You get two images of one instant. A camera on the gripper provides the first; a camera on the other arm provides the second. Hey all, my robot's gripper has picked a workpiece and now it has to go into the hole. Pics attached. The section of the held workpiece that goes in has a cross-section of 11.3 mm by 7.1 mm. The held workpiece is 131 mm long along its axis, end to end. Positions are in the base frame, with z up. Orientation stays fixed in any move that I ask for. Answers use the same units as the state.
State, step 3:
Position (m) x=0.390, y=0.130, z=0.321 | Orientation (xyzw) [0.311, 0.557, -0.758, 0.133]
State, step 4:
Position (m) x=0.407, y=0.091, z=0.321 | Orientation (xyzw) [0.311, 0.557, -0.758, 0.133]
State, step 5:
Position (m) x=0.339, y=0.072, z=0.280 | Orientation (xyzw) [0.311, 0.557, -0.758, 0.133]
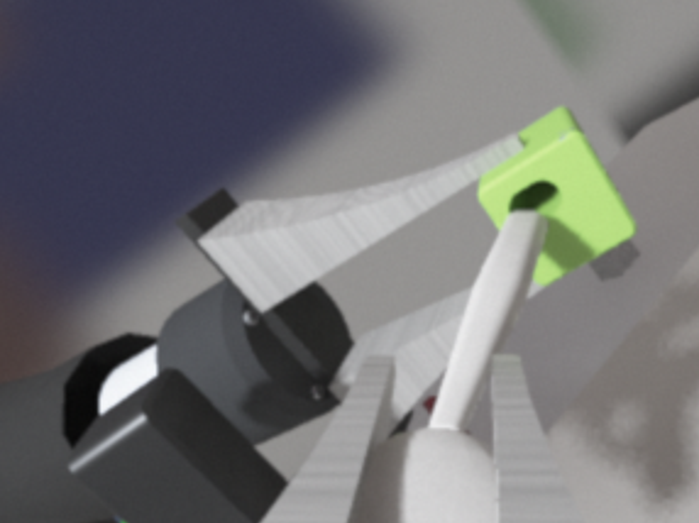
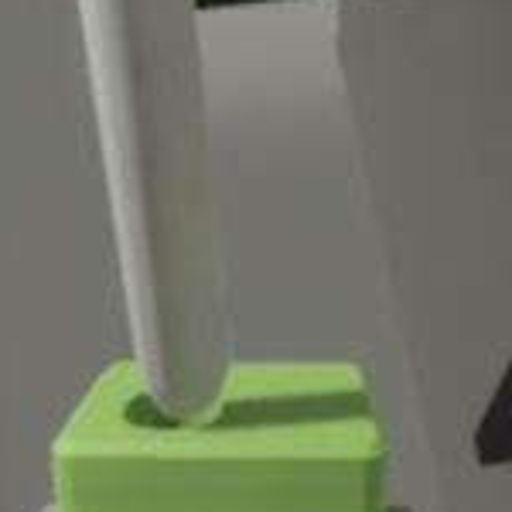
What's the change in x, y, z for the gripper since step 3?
x=-0.051, y=-0.058, z=-0.041
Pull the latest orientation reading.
[0.311, 0.557, -0.758, 0.133]
